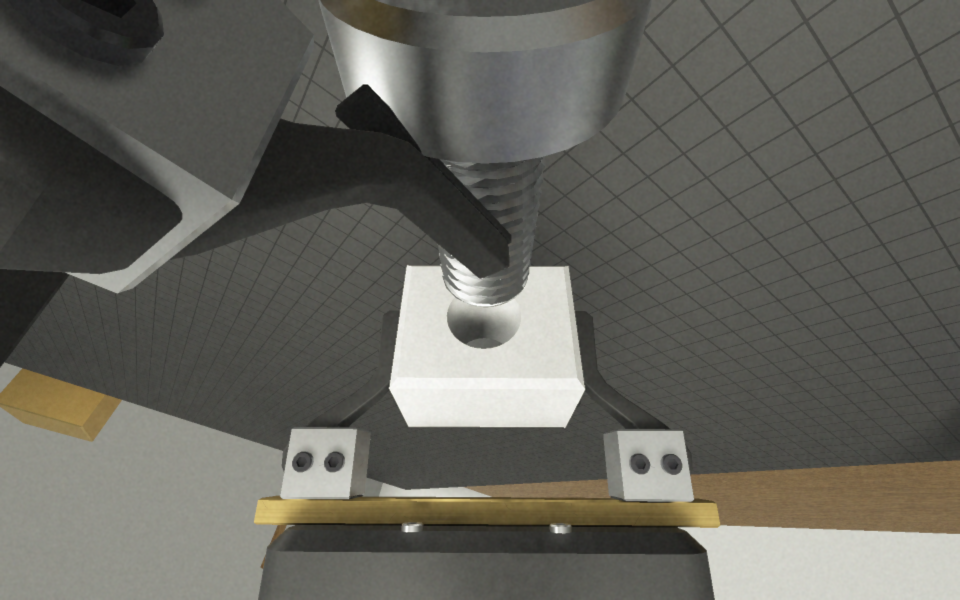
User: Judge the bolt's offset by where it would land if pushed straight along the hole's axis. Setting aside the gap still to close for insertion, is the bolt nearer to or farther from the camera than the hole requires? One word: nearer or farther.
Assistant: nearer
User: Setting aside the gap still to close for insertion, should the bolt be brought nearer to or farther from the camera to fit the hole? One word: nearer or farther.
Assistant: farther
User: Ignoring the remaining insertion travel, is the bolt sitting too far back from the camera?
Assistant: No.
